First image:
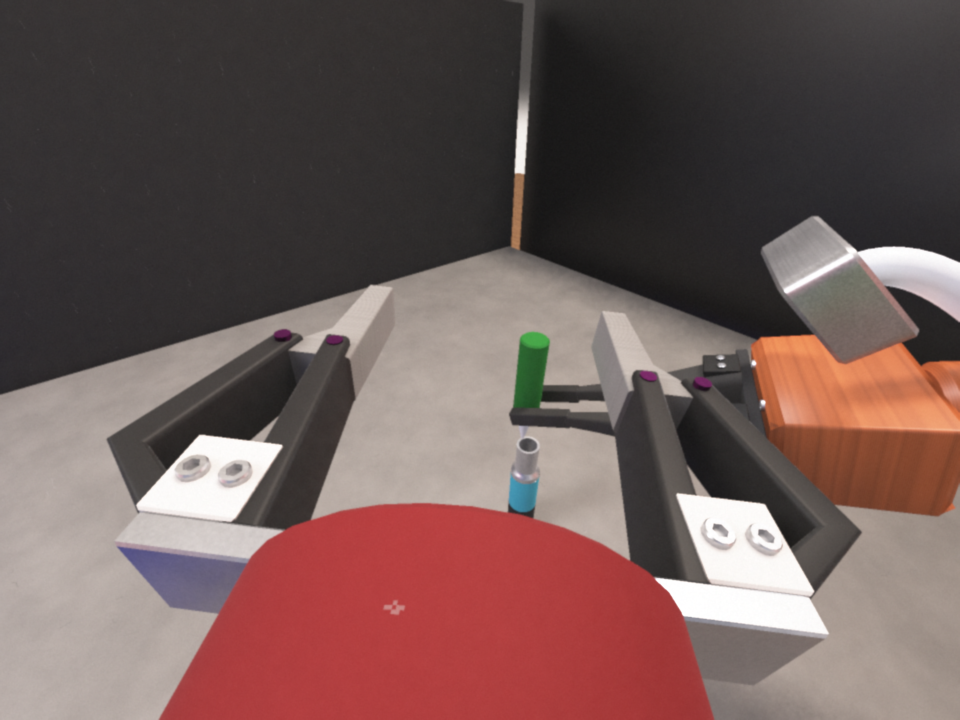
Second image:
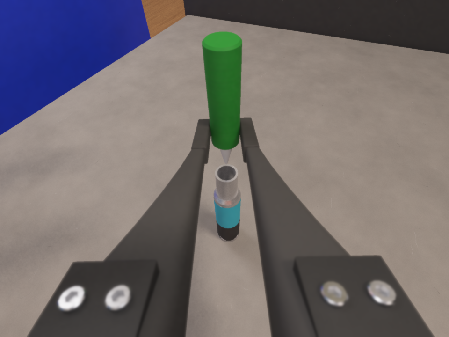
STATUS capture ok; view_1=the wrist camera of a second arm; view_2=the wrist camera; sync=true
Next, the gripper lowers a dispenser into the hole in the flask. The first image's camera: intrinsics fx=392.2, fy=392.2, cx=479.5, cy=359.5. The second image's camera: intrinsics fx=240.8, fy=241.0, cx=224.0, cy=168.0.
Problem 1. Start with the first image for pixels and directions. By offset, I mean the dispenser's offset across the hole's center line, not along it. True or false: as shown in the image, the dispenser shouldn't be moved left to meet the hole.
True
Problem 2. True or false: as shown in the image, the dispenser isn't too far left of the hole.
False
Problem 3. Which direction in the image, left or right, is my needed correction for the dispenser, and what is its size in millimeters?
Right, 4.4 mm
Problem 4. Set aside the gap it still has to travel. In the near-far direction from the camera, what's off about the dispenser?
It's too far from the camera.
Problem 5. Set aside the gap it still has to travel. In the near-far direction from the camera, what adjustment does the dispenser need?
Move it nearer the camera.
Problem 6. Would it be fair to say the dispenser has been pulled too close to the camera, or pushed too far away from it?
pushed
